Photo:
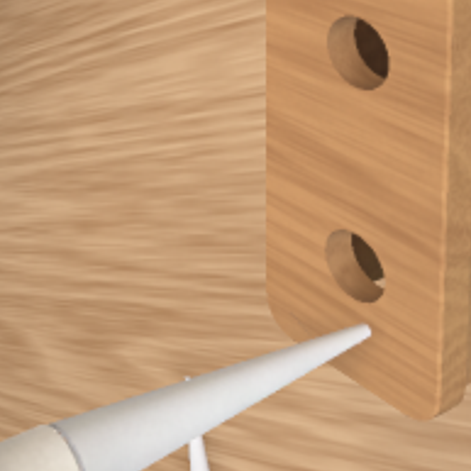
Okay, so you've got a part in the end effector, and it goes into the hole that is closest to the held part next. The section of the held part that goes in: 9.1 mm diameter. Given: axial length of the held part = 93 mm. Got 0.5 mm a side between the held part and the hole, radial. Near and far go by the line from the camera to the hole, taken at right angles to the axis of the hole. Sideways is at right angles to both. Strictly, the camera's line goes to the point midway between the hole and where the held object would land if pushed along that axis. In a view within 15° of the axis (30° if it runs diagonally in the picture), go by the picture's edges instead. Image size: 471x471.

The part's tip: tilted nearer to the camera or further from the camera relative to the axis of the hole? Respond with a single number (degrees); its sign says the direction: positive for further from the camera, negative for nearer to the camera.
1
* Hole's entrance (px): (354,266)
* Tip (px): (365,330)
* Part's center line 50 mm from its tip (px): (72,460)
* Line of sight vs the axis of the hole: 49 degrees
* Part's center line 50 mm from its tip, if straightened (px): (71,466)
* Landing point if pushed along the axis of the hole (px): (375,325)
